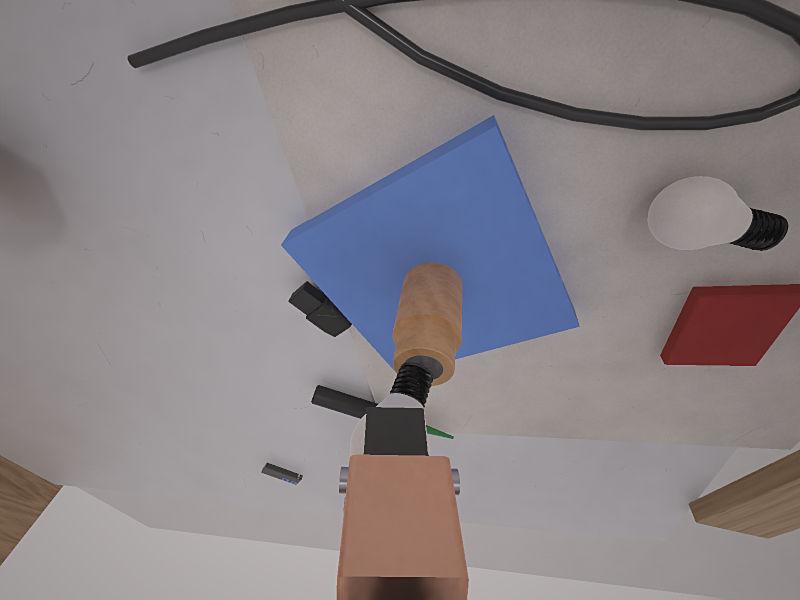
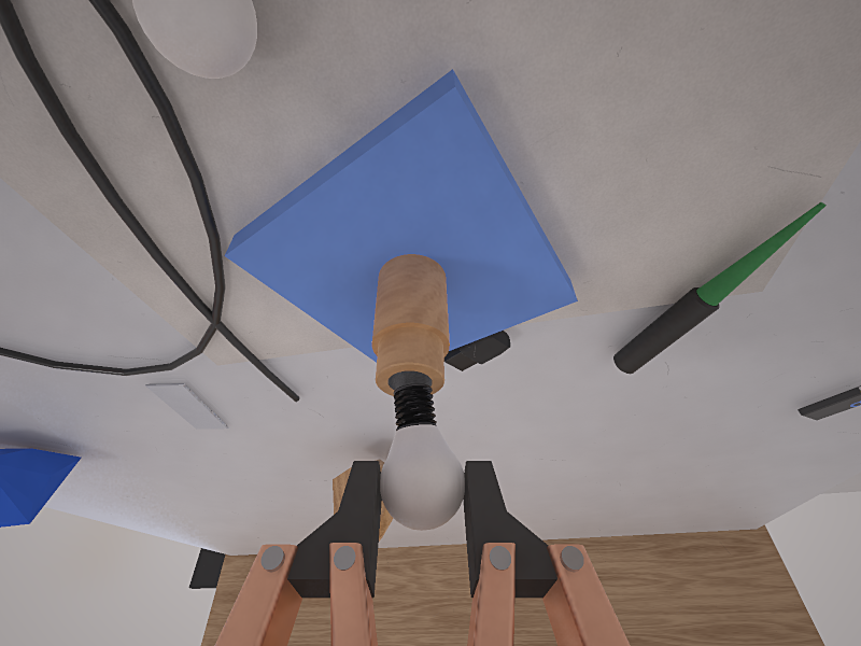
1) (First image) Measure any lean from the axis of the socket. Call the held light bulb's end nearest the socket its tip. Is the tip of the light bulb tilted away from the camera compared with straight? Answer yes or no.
no
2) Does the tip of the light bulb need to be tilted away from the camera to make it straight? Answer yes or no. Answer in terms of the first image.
yes
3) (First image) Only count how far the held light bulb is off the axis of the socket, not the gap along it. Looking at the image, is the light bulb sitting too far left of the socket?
Yes
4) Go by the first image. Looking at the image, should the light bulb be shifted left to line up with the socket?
No
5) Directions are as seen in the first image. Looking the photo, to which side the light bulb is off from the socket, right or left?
Left
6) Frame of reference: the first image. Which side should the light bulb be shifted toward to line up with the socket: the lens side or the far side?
the lens side
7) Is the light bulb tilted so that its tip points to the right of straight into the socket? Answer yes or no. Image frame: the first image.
yes
